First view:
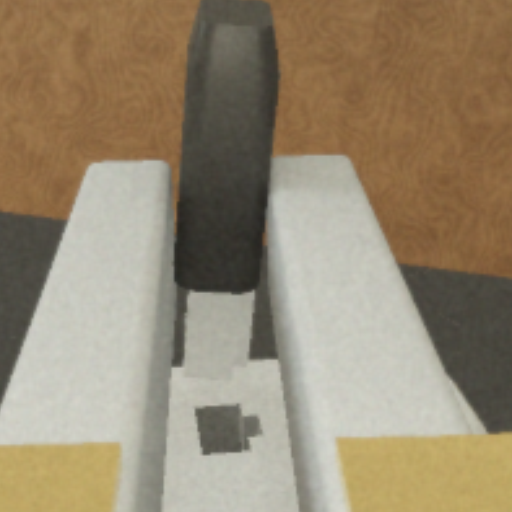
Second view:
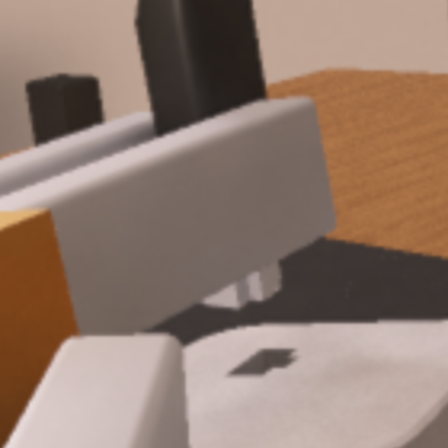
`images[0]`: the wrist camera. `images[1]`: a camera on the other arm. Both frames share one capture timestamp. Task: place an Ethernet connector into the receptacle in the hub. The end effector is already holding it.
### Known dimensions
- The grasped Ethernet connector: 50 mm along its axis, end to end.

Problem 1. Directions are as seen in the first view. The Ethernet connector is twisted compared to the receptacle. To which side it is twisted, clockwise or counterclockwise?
Clockwise

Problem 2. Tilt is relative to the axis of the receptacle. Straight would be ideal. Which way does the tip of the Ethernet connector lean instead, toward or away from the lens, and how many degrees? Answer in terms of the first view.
Away from the lens, 5°

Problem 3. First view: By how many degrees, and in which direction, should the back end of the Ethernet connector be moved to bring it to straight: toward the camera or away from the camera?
5°, away from the camera

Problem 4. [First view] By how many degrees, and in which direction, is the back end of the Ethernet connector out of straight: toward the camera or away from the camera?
5°, toward the camera

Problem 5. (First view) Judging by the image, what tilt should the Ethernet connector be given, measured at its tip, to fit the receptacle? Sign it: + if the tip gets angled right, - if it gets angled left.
6°

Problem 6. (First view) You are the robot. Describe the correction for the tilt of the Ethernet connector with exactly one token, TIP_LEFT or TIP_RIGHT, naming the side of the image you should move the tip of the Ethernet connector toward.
TIP_RIGHT

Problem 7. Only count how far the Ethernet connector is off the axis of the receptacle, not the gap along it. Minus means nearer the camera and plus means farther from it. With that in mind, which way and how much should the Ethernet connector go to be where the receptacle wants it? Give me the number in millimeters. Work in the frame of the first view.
-1.1 mm

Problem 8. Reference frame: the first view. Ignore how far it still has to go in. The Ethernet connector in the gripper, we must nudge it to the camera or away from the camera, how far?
To the camera, 1.1 mm.

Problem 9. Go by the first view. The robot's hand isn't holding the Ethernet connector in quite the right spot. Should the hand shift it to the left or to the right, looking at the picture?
It should shift it to the right.

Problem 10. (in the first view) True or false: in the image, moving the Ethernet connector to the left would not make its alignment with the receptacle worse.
False
